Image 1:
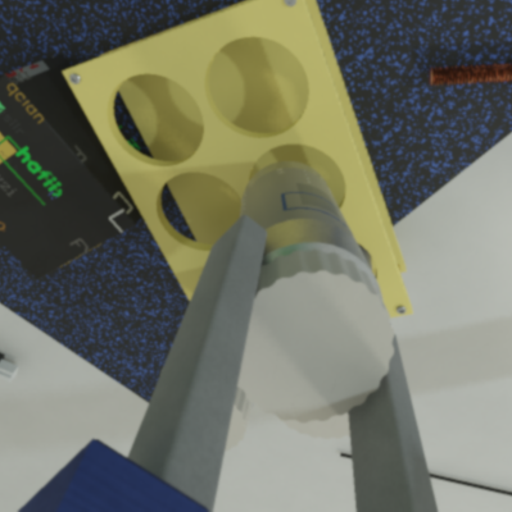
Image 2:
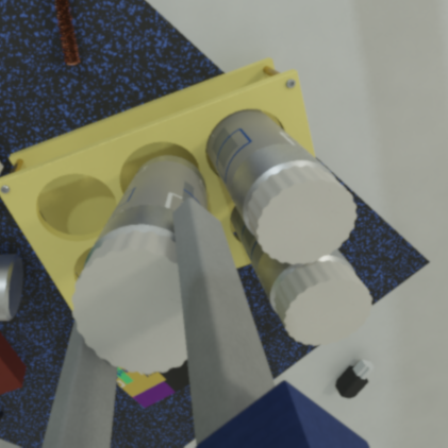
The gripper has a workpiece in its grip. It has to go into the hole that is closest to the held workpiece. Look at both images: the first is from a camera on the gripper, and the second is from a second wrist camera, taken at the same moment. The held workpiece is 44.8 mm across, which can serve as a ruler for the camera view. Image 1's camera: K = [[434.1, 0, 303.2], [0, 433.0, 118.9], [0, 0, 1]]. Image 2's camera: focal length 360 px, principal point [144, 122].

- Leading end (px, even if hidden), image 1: [286, 203]
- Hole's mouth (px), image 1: [296, 188]
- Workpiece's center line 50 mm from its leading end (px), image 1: [294, 246]
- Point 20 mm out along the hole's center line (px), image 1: [291, 209]
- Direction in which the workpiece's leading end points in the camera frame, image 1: [-0.10, -0.15, 0.98]
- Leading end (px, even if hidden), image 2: [169, 190]
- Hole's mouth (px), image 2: [160, 178]
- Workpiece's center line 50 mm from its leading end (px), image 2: [159, 227]
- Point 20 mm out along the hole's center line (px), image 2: [164, 196]
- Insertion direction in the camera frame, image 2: [-0.07, -0.36, 0.93]
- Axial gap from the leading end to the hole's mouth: 7.4 mm
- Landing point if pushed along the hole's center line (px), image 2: [167, 184]
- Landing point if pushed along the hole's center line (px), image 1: [288, 195]
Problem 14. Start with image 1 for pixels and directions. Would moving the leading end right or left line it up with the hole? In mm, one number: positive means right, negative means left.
3.0
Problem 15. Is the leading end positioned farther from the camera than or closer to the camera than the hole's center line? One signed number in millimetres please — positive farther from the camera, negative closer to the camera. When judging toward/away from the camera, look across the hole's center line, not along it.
5.5
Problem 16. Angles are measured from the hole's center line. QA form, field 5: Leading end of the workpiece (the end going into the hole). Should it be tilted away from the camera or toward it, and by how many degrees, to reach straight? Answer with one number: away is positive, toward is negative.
-16°
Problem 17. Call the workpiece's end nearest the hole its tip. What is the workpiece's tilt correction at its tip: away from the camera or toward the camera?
The tip needs 16° toward the camera.
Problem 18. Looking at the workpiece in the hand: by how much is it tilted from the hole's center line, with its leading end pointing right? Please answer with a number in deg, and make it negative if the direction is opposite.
-9
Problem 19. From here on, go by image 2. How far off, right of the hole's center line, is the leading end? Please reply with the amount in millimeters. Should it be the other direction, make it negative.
3.7
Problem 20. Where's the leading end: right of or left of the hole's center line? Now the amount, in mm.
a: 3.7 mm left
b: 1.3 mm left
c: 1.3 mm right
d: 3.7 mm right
d
